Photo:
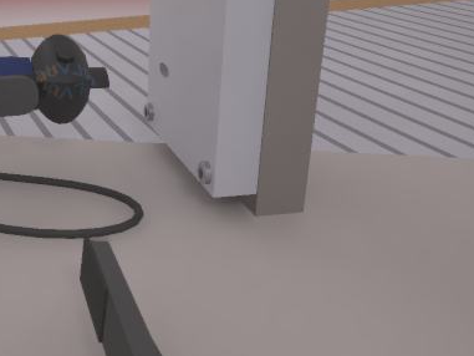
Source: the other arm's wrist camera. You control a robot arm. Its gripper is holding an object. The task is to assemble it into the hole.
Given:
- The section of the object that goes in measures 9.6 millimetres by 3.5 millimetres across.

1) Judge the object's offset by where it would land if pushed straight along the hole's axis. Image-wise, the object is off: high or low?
Low
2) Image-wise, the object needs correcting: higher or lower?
Higher
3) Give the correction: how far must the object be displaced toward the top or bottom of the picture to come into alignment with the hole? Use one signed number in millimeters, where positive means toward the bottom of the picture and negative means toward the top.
-1.0 mm
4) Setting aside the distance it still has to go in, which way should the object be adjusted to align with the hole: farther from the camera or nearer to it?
Farther
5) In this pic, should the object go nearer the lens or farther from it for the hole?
Farther
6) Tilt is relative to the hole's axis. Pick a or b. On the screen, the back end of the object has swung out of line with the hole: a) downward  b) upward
b
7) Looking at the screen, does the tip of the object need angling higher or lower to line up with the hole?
Higher
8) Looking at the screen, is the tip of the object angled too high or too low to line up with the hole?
Too low
